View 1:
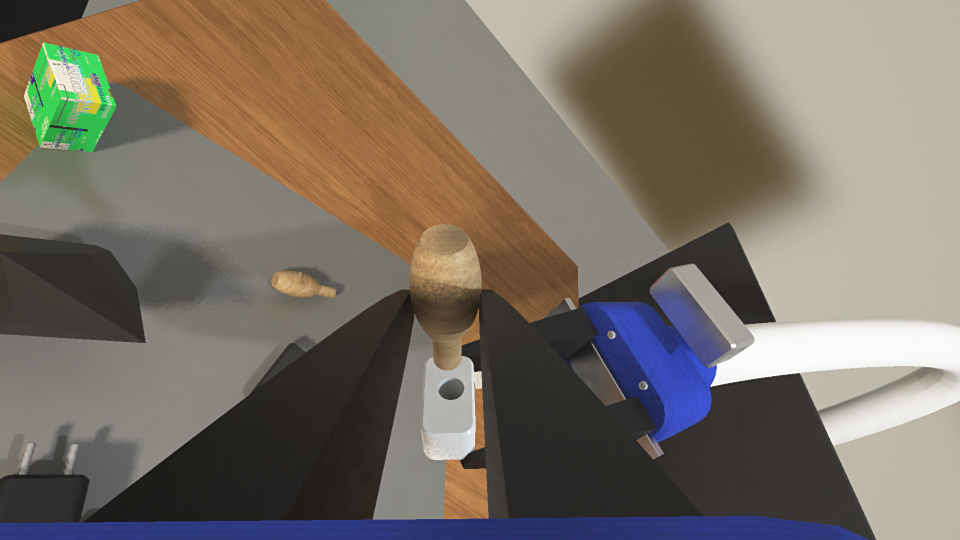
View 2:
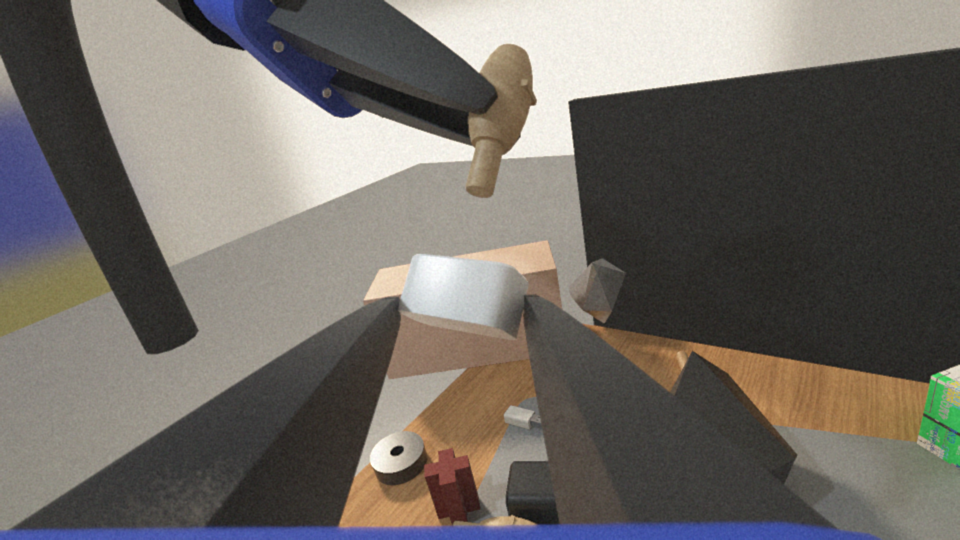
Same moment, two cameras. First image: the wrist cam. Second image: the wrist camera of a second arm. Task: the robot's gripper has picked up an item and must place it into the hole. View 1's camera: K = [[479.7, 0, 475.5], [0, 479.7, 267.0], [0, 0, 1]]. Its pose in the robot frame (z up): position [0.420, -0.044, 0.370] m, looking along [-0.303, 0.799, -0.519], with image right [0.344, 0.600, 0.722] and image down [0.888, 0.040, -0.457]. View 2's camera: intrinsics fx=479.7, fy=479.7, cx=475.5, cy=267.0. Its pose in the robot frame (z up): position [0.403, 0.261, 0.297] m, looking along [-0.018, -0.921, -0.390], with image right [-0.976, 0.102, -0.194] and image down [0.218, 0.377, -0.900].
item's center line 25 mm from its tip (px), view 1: (446, 315)
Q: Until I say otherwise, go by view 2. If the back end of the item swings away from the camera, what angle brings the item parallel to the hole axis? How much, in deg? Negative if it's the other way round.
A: 0.3
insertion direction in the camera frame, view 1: [-0.01, 0.73, 0.68]
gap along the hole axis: 28.4 mm
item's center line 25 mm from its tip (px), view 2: (493, 131)
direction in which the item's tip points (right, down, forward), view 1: [-0.03, 0.72, 0.69]
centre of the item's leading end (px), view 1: (447, 359)
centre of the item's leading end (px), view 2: (479, 192)
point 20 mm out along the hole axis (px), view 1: (449, 359)
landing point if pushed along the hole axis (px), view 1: (449, 400)
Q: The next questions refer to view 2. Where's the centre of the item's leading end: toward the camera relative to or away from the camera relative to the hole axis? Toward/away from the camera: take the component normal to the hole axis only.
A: away
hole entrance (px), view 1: (451, 388)
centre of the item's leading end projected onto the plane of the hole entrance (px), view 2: (459, 266)
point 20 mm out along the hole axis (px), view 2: (487, 213)
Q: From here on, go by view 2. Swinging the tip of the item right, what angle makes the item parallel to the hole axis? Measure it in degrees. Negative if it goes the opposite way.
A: -1.0
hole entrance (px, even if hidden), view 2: (474, 267)
